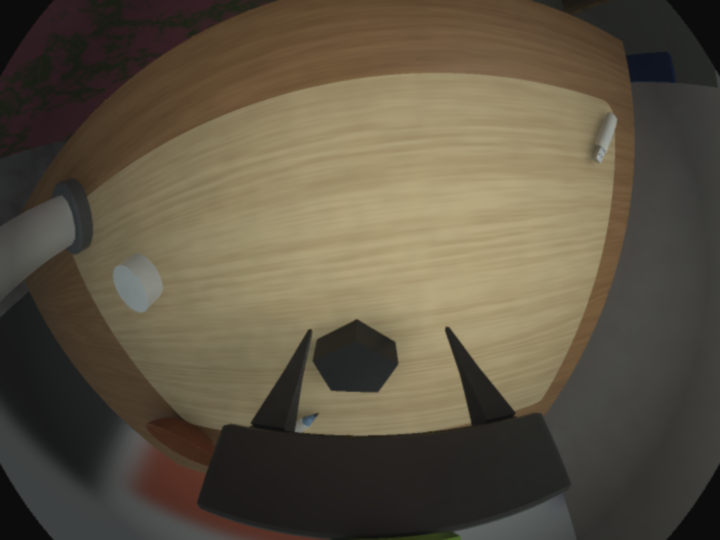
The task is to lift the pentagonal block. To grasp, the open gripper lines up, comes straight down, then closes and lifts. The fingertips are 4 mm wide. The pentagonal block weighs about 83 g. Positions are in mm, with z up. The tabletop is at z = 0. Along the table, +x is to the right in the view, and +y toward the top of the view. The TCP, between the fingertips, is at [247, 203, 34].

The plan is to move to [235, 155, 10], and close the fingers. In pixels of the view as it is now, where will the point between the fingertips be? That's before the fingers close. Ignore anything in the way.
[361, 352]

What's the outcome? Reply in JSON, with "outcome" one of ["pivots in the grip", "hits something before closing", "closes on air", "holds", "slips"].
{"outcome": "holds"}
